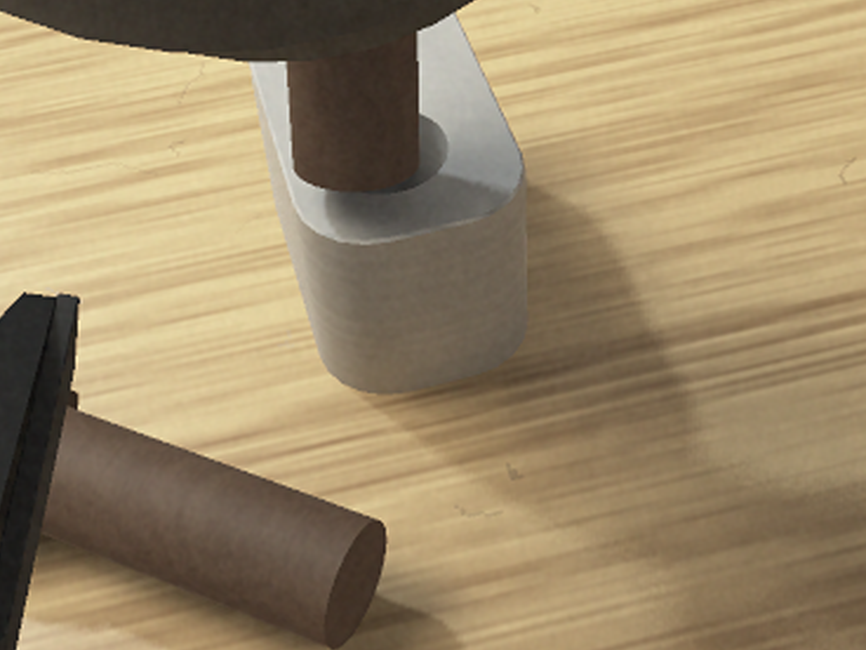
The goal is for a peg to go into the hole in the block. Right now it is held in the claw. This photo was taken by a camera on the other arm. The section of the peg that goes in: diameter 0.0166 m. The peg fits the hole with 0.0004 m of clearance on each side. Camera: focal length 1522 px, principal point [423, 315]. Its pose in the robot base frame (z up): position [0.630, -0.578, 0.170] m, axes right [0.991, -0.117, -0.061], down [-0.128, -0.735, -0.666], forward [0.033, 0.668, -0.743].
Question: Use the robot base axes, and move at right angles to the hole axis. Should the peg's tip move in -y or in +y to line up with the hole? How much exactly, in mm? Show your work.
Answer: Move right ≈ 3.9 mm, along [1.00, -0.02, 0.00]
Move away from the camera ≈ 7.5 mm, along [0.02, 1.00, 0.00]
y: 3.9 × -0.02 + 7.5 × 1.0 = 7.4 mm
=> +y, 7.4 mm
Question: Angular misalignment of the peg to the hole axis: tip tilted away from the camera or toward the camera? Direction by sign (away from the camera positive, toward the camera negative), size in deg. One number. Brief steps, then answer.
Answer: Tip at [356, 162]
10 mm back along its center line: [353, 91]
If it were straight, that would be at [348, 103]
The difference has a component of 13.7 px away from the camera
At about 5.11 px/mm, that's 13.7 / 5.11 = 2.7 mm
Its top leans asin(2.7 / 10) = 16° that way, so its tip points toward the camera
=> -16
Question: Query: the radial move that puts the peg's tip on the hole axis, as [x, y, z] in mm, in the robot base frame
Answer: [4.0, 7.5, 0.0]
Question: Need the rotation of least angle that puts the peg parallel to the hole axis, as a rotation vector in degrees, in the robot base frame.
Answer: [15, -5, 0]
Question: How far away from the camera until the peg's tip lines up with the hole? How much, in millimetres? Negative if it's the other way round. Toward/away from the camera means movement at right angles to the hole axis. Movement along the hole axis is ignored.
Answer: +7.5
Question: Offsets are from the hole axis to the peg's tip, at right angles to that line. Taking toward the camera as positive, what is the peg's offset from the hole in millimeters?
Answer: 7.5 mm
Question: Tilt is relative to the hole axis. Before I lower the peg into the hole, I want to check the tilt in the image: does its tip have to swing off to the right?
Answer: Yes
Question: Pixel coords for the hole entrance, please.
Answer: [384, 150]
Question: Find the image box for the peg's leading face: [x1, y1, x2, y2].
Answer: [293, 135, 419, 191]
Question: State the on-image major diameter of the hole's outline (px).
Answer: 127 px
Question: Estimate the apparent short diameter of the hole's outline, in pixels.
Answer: 85 px
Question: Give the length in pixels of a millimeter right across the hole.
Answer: 7.3
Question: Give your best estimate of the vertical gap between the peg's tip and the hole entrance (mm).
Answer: 5.1 mm
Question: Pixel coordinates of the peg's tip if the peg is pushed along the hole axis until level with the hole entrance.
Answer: [360, 191]
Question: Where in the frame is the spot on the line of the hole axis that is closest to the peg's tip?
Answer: [381, 121]
